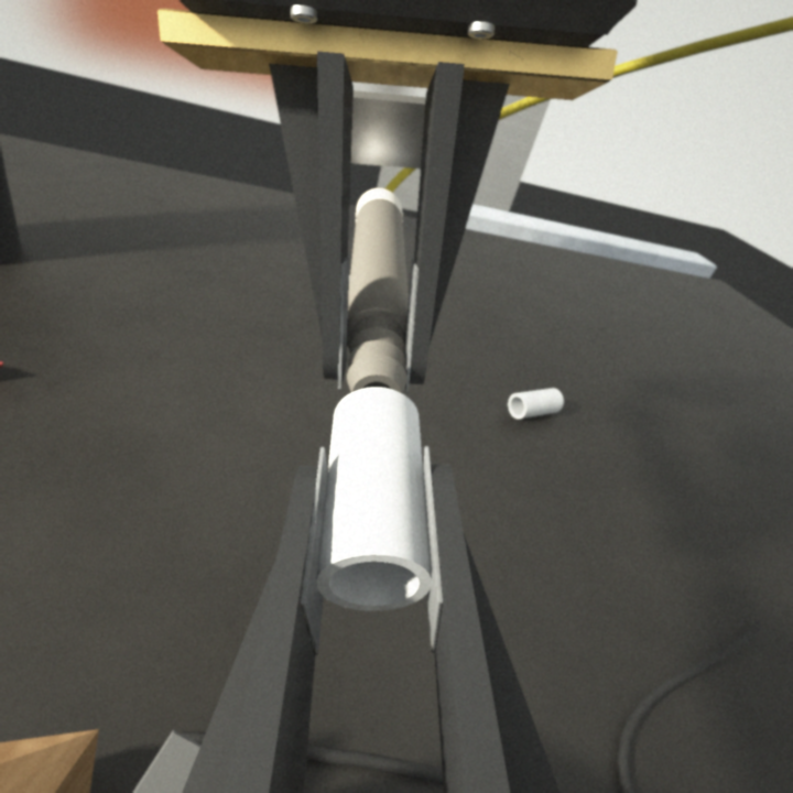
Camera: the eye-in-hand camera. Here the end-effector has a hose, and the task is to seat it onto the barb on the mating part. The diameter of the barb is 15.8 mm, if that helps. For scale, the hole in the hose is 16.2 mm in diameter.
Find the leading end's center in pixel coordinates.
(376, 418)

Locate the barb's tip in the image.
(376, 393)

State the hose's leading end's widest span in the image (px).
84

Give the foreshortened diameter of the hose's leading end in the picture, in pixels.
60

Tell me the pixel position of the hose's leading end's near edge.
(377, 386)

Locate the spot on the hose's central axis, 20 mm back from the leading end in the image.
(375, 483)

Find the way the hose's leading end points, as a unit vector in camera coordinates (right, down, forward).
[-0.02, -0.66, 0.75]

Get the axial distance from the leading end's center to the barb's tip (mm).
7

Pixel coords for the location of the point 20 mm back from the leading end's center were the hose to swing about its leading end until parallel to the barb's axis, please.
(375, 483)

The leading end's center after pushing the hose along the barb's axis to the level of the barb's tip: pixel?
(376, 399)

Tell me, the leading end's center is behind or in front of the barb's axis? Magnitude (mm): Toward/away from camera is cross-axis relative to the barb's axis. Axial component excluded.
2 mm behind

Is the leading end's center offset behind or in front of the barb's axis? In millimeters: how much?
2 mm behind
